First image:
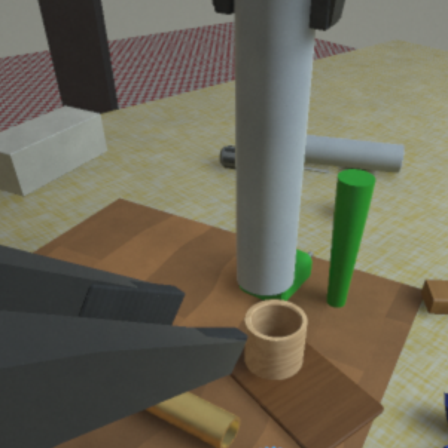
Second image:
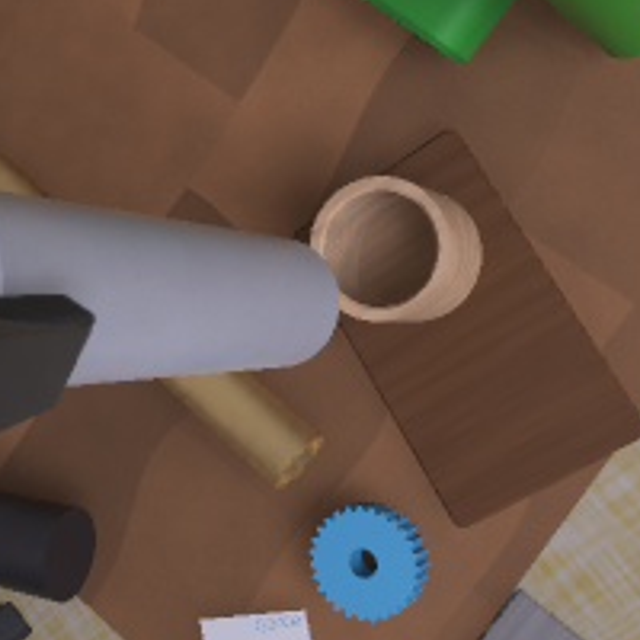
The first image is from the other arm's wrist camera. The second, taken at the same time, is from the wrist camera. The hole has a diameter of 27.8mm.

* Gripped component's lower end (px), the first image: x=265, y=277
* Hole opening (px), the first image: x=276, y=319
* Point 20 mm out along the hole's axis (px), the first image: x=278, y=290
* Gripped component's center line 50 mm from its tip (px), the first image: x=269, y=179
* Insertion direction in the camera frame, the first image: [-0.05, 0.74, 0.67]
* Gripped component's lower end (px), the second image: x=278, y=302
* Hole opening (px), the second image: x=377, y=248
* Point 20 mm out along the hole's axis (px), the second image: x=349, y=243
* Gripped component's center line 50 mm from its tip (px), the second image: x=166, y=298
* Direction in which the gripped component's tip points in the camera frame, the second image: [0.48, 0.03, 0.88]
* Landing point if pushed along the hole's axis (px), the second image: x=340, y=304
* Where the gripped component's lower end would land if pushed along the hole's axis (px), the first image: x=262, y=336
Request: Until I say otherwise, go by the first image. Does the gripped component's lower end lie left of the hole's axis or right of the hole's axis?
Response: Left
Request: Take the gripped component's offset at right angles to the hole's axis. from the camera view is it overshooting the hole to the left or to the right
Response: to the left
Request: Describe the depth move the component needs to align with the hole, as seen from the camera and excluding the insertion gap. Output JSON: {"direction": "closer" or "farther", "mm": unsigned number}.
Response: {"direction": "farther", "mm": 14.7}
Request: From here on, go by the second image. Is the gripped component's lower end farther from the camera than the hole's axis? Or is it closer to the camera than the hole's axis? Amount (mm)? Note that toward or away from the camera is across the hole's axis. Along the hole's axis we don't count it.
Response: Farther, 7.7 mm
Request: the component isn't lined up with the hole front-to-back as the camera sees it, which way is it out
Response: back, away from the camera
